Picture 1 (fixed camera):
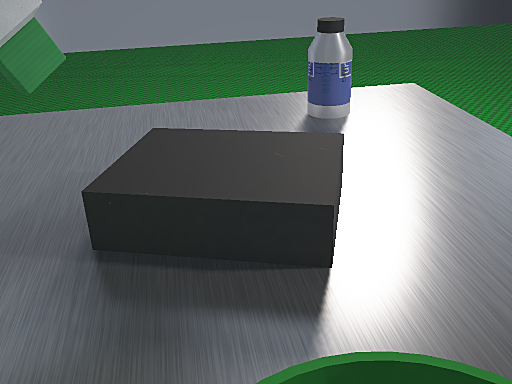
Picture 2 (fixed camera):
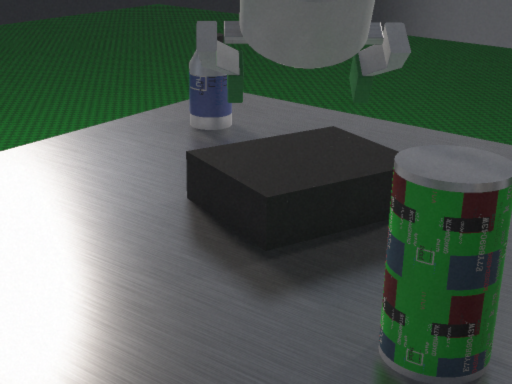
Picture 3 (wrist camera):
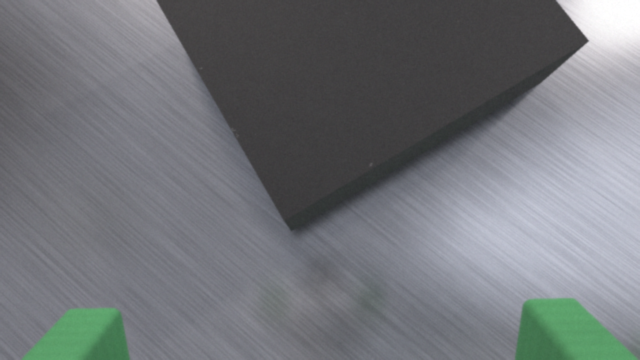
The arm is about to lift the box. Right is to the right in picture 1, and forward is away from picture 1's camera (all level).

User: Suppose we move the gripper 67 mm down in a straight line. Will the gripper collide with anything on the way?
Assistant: No
